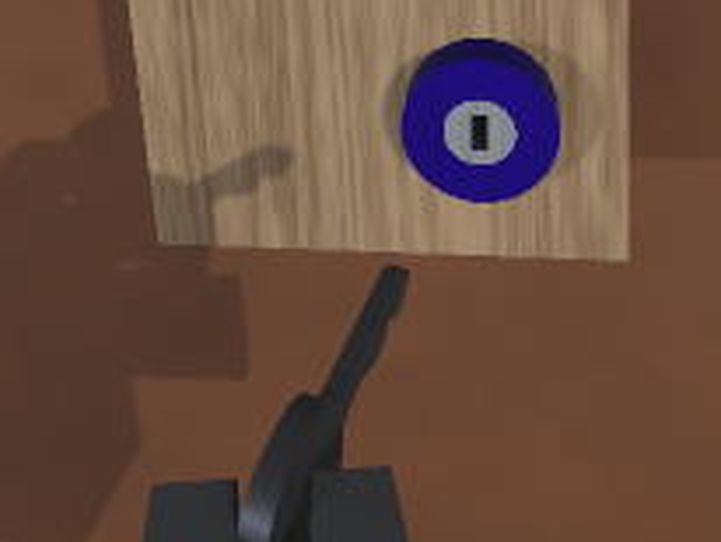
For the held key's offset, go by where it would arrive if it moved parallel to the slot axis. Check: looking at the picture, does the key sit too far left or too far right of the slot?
Too far left
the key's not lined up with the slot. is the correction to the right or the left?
to the right
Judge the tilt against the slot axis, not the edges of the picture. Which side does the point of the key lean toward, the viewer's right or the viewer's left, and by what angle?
The viewer's right, 14°
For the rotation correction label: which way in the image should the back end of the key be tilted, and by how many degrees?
Right, 14°
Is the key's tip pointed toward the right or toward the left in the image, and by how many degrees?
Toward the right, 14°
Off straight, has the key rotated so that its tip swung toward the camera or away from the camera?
Toward the camera
